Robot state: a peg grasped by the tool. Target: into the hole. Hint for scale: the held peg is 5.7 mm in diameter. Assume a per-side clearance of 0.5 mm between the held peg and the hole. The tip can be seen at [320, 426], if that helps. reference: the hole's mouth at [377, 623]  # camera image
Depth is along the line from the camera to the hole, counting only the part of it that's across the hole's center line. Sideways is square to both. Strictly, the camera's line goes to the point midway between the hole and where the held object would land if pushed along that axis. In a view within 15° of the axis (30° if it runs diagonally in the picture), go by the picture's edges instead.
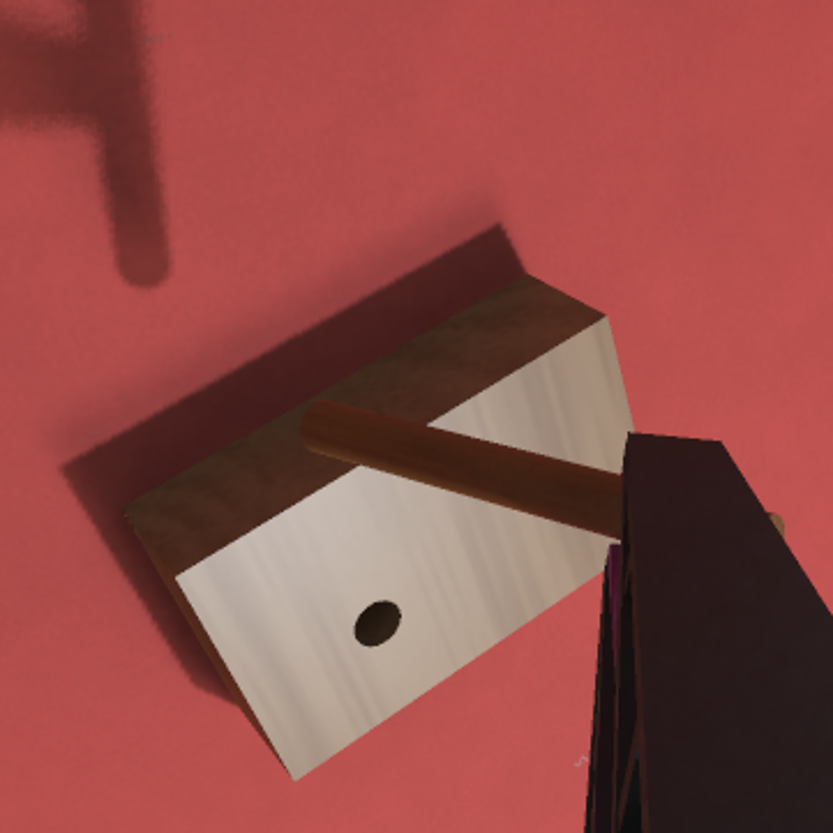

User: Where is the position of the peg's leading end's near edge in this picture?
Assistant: [306, 410]
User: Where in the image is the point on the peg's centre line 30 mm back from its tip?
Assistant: [539, 485]
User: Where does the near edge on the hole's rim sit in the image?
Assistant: [363, 610]
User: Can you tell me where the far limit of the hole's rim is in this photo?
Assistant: [392, 636]
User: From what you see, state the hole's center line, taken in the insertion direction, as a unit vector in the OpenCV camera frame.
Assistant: [-0.57, -0.44, 0.70]
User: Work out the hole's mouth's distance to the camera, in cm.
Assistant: 16.7 cm
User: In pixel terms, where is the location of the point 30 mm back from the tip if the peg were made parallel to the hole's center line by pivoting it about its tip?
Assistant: [466, 550]
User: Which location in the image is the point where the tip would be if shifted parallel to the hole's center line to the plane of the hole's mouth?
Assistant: [289, 399]
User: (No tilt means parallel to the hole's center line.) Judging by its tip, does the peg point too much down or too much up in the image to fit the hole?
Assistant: down
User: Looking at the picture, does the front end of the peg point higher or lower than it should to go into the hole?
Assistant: lower
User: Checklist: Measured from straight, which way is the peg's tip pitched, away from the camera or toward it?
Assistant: The tip is pitched 5° toward the camera.
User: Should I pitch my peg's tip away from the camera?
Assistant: Yes.
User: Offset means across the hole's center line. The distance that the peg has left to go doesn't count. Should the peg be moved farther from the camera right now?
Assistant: Yes
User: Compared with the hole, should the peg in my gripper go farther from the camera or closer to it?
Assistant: It should go farther from the camera.
